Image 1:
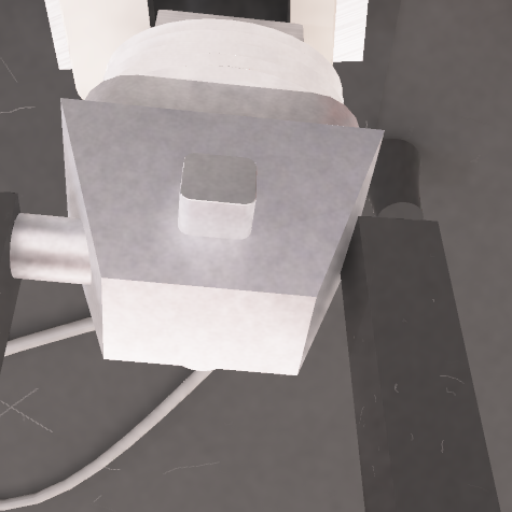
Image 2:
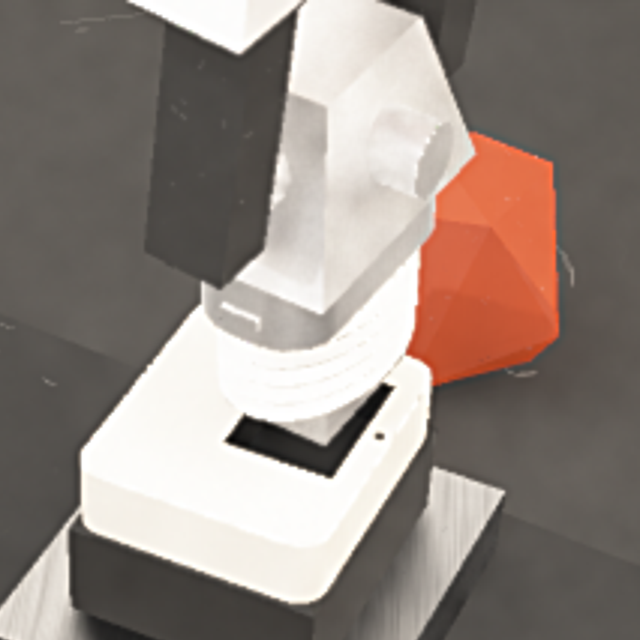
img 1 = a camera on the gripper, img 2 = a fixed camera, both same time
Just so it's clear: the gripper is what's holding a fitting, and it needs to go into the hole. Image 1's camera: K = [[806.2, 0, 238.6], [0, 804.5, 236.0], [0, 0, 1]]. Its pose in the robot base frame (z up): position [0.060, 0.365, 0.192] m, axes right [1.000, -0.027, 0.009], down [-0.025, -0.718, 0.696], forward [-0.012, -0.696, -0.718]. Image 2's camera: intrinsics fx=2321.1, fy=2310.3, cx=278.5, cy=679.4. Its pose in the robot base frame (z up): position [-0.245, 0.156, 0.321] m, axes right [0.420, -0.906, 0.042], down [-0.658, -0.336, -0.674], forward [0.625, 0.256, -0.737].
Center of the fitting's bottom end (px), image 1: [226, 60]
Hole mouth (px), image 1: [221, 42]
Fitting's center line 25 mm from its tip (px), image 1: [220, 133]
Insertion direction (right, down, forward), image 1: [-0.01, -0.70, 0.72]
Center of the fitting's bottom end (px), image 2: [316, 382]
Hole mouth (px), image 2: [310, 414]
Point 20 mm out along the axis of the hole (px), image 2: [316, 328]
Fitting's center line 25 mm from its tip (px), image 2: [319, 274]
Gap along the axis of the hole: 6.9 mm
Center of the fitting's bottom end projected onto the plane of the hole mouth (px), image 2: [314, 410]
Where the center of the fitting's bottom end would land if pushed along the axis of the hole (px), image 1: [226, 43]
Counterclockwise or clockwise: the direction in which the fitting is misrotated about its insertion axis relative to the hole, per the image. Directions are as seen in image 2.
clockwise
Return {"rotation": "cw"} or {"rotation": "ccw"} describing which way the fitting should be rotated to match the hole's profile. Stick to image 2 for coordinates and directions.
{"rotation": "ccw"}
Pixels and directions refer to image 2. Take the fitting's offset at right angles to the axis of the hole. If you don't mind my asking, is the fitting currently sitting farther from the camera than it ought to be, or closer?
farther
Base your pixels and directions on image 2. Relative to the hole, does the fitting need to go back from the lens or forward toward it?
Forward toward the lens, 1.0 mm.
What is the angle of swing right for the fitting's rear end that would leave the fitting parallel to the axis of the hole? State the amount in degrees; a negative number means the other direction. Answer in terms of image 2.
1
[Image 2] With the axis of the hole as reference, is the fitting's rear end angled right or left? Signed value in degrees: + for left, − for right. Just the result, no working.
1
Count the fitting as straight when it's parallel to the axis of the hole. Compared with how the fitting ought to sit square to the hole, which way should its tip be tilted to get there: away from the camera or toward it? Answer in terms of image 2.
Toward it
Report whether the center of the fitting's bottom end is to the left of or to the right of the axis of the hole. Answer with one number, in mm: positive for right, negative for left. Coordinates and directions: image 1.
1.2
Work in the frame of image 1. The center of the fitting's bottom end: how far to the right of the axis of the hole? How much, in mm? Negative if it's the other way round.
1.2
